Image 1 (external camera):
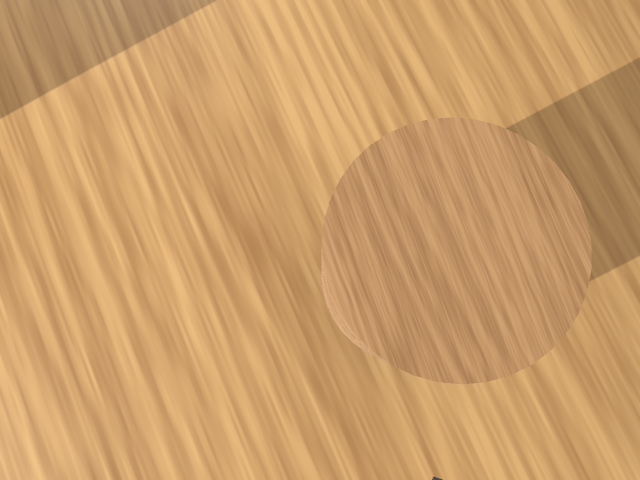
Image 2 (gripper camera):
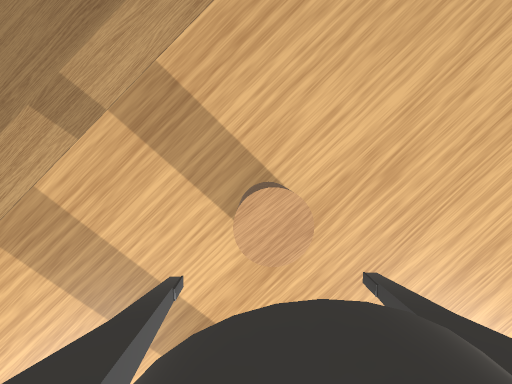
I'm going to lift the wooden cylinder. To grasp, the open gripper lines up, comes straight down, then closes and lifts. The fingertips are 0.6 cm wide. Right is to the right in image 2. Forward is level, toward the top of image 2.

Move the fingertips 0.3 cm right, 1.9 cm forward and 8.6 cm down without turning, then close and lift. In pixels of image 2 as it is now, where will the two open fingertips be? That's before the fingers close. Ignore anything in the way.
(213, 214) and (324, 212)

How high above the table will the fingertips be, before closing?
7.5 cm

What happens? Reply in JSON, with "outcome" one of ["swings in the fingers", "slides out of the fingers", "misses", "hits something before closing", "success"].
{"outcome": "success"}

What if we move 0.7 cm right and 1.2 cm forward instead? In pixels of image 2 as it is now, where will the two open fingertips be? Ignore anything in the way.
(195, 259) and (375, 255)

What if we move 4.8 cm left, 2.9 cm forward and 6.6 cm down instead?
(141, 206) and (265, 204)

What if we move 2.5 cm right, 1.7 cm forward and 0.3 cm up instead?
(231, 250) and (415, 247)

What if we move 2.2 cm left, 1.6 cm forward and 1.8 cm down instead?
(153, 240) and (312, 238)

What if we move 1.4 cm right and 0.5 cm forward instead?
(209, 271) and (389, 268)

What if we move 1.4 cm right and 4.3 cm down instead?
(220, 253) and (356, 250)

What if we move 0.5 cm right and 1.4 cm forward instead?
(192, 255) and (373, 251)

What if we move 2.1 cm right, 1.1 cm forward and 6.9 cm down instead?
(233, 228) and (353, 226)
